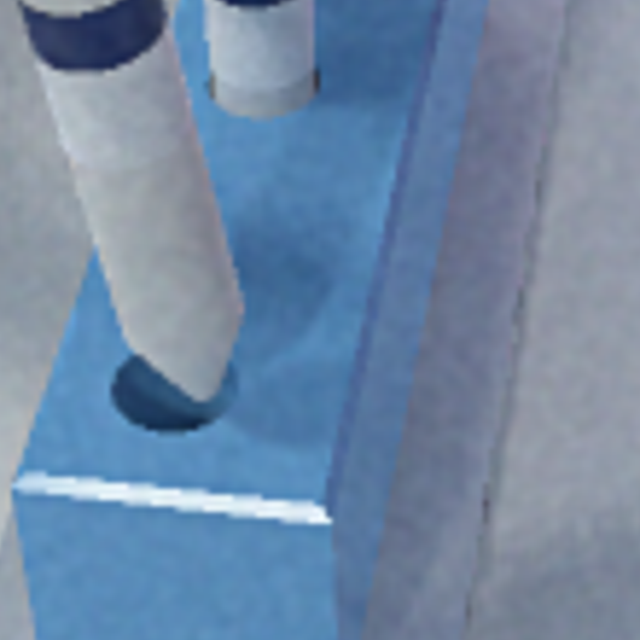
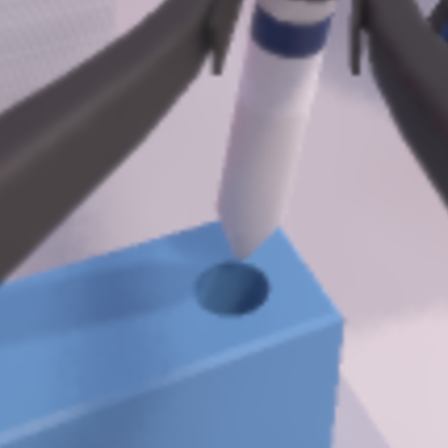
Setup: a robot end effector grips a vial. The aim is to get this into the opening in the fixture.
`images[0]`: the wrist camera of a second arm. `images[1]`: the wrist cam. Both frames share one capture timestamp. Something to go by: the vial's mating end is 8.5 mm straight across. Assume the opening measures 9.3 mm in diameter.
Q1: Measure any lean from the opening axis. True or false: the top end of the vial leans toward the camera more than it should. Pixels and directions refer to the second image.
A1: True
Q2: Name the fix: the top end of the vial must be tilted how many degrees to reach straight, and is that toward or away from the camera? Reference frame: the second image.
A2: 4 degrees away from the camera
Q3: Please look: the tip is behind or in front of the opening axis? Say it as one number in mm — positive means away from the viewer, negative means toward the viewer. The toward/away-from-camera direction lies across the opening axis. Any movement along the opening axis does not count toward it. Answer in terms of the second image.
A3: 3.5
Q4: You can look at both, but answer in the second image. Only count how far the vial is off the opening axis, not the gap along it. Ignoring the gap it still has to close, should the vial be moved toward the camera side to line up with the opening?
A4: Yes
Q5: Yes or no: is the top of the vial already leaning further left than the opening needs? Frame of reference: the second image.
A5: no
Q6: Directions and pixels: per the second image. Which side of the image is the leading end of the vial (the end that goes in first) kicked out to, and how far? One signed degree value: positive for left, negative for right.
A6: 7°
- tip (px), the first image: (203, 389)
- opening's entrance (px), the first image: (174, 386)
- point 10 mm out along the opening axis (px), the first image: (164, 285)
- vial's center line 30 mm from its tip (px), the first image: (112, 73)
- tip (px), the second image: (241, 253)
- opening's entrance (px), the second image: (231, 288)
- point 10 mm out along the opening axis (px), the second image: (234, 224)
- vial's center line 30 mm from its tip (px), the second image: (282, 62)
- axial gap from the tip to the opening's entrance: 2.5 mm
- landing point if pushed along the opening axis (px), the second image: (240, 268)
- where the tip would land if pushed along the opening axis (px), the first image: (205, 414)
